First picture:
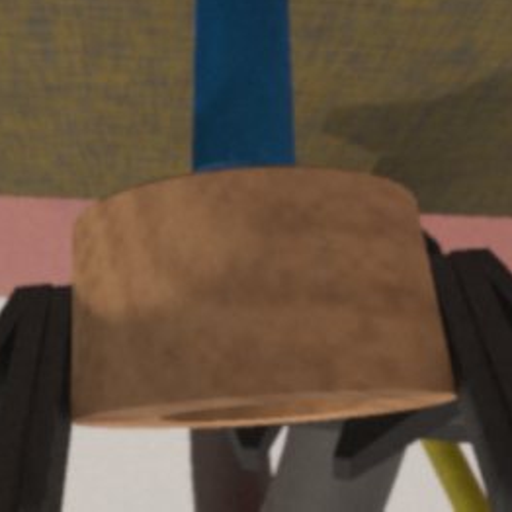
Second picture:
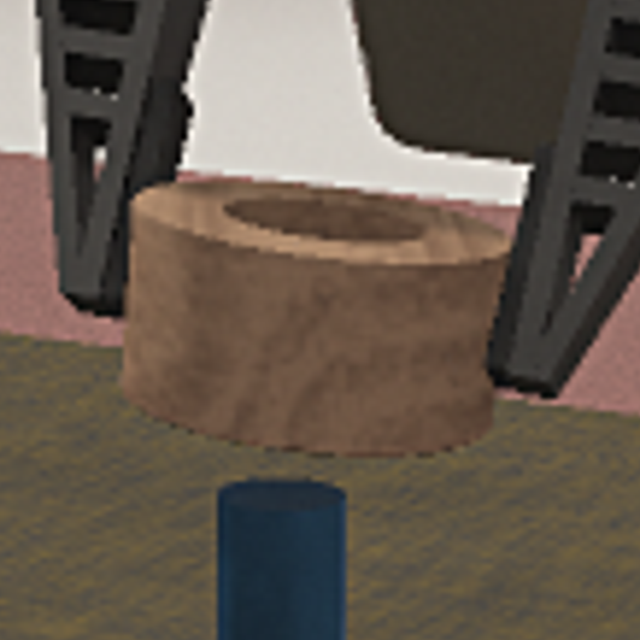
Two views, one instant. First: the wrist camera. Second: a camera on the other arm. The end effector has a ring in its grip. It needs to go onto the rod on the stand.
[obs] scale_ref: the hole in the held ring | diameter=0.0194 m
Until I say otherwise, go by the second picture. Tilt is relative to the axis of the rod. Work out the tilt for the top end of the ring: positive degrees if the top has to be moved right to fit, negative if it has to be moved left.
-5°
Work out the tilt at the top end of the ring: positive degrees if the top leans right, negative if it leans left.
+5°
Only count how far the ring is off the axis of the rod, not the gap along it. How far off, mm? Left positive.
-2 mm
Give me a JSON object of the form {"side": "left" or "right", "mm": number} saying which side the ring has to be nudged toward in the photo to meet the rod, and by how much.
{"side": "left", "mm": 2}
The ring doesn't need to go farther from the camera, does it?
No, it doesn't.
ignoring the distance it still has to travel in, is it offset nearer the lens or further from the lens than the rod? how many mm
further from the lens, 7 mm
